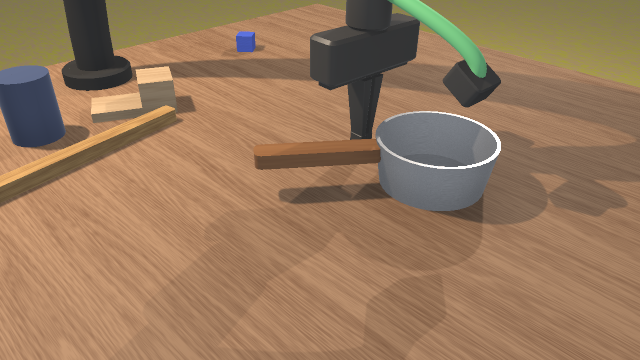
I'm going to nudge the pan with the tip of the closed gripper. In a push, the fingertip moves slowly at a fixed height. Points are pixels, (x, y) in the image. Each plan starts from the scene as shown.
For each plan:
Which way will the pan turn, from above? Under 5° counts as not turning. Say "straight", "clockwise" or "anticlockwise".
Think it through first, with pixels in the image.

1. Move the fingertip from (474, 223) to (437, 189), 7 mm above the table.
Center of mass: (423, 165)
The line of the push goes through the center of mass.
That leaves almost no lever to turn it.
Answer: straight

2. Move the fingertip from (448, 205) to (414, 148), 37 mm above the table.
Center of mass: (423, 165)
Looking along the push, its line passes 11 mm left of the center of mass.
Pushing on the left turns it clockwise.
Answer: clockwise

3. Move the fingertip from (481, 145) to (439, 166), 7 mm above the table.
Center of mass: (423, 165)
The line of the push goes through the center of mass.
That leaves almost no lever to turn it.
Answer: straight
